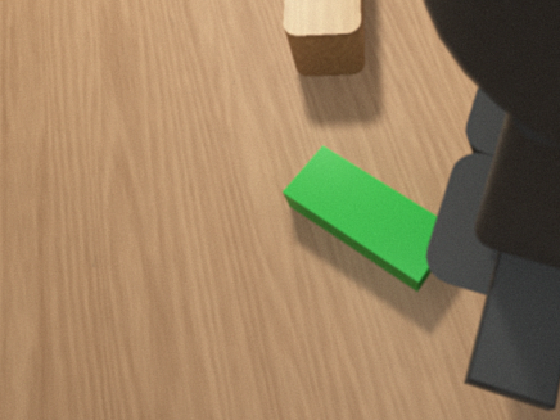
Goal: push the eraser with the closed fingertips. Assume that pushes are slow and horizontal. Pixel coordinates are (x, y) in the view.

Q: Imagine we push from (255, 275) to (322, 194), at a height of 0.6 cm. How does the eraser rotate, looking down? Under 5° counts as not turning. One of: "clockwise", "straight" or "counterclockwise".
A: clockwise
